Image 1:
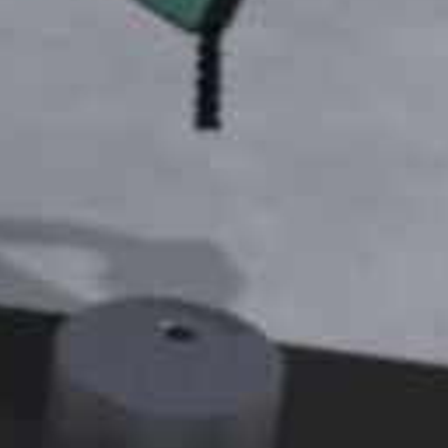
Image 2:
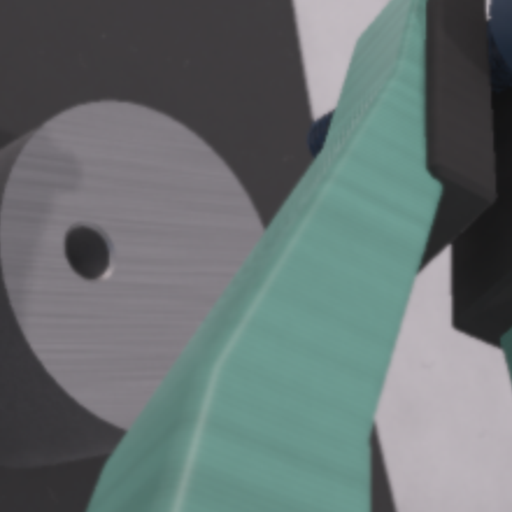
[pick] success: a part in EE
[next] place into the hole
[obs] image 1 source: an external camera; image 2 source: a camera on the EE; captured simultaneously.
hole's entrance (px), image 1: x=179, y=331
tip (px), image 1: x=207, y=129
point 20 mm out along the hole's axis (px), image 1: x=191, y=248
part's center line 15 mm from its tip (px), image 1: x=209, y=56
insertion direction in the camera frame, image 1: [-0.07, 0.88, 0.46]
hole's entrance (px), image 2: x=90, y=251
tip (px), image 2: x=331, y=143
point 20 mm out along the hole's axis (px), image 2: x=179, y=212
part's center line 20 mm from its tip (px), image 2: x=427, y=92
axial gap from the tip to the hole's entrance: 47 mm
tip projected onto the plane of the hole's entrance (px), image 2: x=86, y=252
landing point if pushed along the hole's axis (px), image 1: x=178, y=330
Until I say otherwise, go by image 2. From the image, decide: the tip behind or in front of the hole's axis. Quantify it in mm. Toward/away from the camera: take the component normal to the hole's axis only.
1 mm in front
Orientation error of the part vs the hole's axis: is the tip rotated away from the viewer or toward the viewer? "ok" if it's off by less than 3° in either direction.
away
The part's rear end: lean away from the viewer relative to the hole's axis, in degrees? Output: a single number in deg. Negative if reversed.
-20
